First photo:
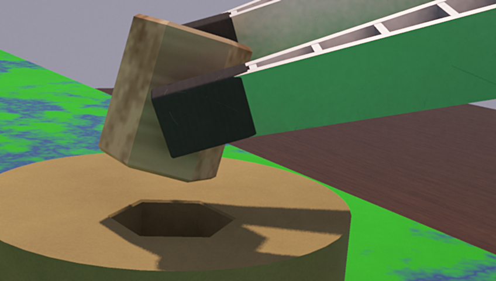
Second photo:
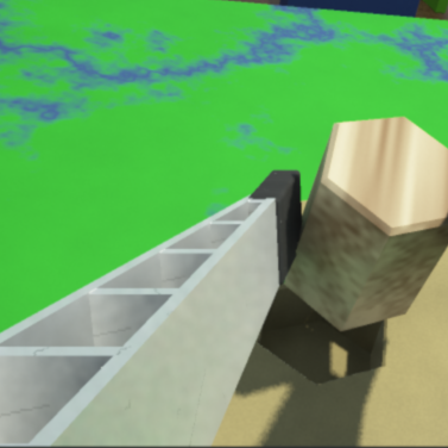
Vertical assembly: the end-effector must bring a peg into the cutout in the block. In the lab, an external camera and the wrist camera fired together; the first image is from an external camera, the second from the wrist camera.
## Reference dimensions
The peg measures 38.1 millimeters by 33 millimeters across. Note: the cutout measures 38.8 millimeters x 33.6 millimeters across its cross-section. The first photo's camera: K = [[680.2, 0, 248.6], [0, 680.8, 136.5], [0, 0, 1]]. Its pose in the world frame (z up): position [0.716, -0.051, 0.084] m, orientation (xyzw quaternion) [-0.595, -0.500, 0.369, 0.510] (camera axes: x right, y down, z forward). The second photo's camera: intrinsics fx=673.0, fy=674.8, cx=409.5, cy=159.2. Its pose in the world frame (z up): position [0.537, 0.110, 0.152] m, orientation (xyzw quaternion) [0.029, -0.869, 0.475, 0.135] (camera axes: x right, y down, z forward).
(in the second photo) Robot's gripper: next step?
Tilt the peg's top 5° to the left and 13° away from the viewer, pivoting on its leading end. Shift the peg 2.3 mm to the left and 5.9 mm toward the viewer. Then slide it straight in.
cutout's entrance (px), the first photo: x=172, y=216
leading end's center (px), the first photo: x=156, y=165
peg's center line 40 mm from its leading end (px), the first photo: x=192, y=41
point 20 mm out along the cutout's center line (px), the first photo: x=175, y=155
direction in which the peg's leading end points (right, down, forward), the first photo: [-0.28, 0.95, 0.10]
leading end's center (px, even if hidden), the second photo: x=349, y=271
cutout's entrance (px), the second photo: x=325, y=325
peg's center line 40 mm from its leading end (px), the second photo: x=394, y=177
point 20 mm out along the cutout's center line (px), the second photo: x=340, y=272
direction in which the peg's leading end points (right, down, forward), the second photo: [-0.32, 0.66, 0.68]
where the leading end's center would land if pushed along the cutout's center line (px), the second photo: x=337, y=313
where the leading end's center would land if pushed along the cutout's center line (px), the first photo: x=154, y=213
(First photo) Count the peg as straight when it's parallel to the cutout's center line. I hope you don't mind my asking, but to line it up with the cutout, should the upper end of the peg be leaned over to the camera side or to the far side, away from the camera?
Camera side
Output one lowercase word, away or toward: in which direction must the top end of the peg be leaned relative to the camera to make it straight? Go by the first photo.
toward
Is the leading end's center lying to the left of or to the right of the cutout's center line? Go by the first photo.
left
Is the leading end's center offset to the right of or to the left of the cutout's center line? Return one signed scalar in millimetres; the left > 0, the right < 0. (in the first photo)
5.7
